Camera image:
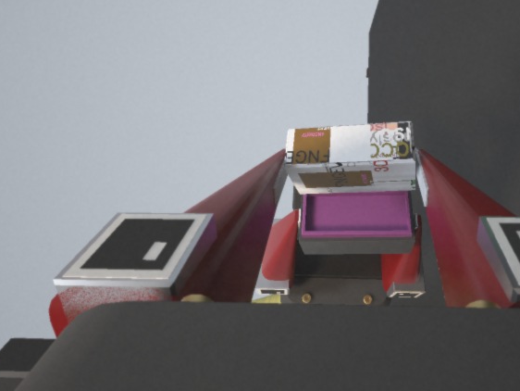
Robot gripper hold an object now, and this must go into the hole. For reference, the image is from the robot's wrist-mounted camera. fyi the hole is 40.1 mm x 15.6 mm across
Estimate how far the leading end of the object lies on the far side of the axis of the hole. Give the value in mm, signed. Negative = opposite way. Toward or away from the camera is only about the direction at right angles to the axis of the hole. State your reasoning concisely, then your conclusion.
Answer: Leading end at (356, 174), hole at (356, 211)
Gap along the axis ≈ 29.1 mm
Pushed straight in, it lands at (357, 204)
Its miss has a component of 6.4 px farther from the camera
Scale that way ≈ 2.42 px/mm
Offset = 6.4 / 2.42 = 2.6 mm
Answer: 2.6
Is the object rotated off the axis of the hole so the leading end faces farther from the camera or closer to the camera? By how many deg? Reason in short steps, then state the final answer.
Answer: Leading end at (356, 174)
20 mm back along its center line: (348, 145)
If it were straight, that would be at (356, 145)
The difference has a component of 0.4 px farther from the camera
At about 2.96 px/mm, that's 0.4 / 2.96 = 0.1 mm
Its tail end leans asin(0.1 / 20) = 0° that way
Answer: 0 deg
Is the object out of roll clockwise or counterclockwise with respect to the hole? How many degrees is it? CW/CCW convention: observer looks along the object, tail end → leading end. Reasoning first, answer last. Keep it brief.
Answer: Across its leading end, its midline runs from (304, 176) to (411, 171)
Matched to the hole, that would run from (303, 177) to (411, 170)
So it's rolled about 1° clockwise
Answer: clockwise, 1 deg
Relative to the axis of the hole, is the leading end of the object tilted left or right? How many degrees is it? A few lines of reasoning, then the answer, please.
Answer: Leading end at (356, 174)
20 mm back along its center line: (348, 145)
If it were straight, that would be at (356, 145)
The difference has a component of 7.4 px left
At about 3.37 px/mm, that's 7.4 / 3.37 = 2.2 mm
Its tail end leans asin(2.2 / 20) = 6° that way, so its leading end points right
Answer: right, 6 deg
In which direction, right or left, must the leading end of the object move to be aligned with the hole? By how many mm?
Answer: left, 0.5 mm
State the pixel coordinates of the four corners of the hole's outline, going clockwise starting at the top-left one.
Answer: (306, 193), (405, 192), (408, 230), (304, 231)
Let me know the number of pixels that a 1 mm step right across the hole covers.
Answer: 2.5
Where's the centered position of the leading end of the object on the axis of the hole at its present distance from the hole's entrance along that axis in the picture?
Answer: (355, 181)
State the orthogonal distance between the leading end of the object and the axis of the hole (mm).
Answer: 2.7 mm
